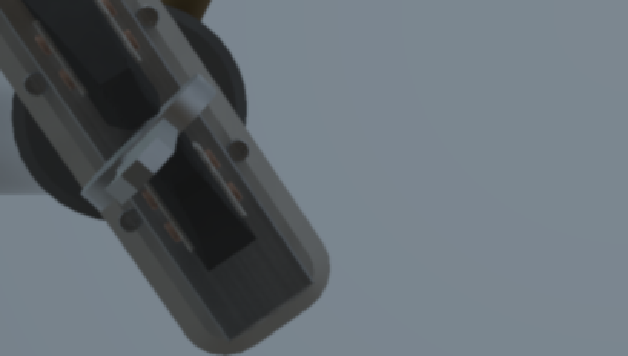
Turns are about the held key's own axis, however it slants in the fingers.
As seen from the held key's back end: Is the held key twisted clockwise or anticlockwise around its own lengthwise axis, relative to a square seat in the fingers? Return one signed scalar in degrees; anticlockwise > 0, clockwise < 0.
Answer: -13.6
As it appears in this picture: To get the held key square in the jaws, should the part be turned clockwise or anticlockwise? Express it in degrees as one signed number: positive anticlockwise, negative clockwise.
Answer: -13.6
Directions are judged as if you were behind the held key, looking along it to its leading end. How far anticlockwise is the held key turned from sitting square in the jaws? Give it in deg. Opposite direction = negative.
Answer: -13.6
